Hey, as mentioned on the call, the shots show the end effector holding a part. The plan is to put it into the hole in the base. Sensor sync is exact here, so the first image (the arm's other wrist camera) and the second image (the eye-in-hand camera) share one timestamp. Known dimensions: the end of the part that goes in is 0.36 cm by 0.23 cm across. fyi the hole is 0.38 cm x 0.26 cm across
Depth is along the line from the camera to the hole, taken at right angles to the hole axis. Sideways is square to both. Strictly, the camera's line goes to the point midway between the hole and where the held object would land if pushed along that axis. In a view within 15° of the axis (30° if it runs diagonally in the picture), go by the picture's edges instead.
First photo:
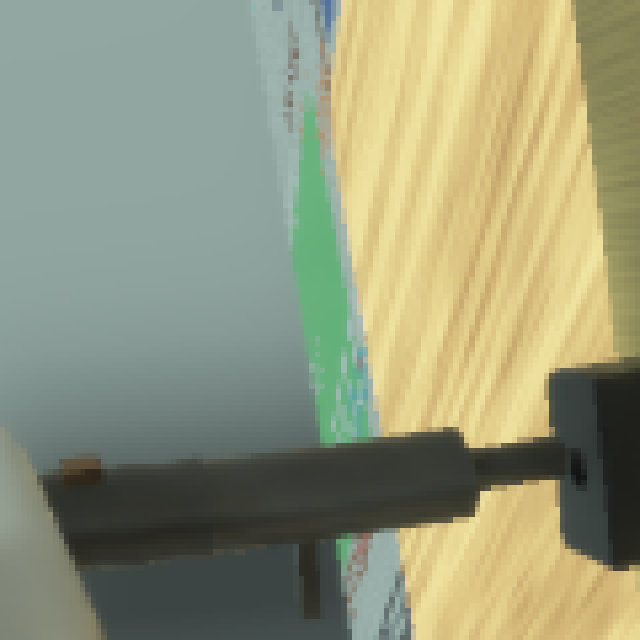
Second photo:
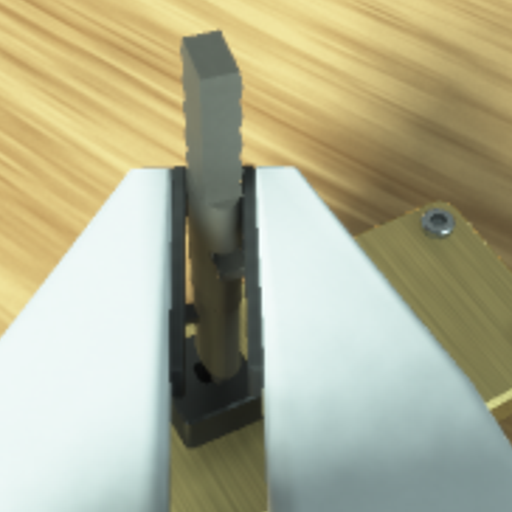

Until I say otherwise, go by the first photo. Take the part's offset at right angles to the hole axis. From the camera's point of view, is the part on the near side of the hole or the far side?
The near side.

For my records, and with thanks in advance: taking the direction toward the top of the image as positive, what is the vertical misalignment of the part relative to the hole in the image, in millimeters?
+1 mm
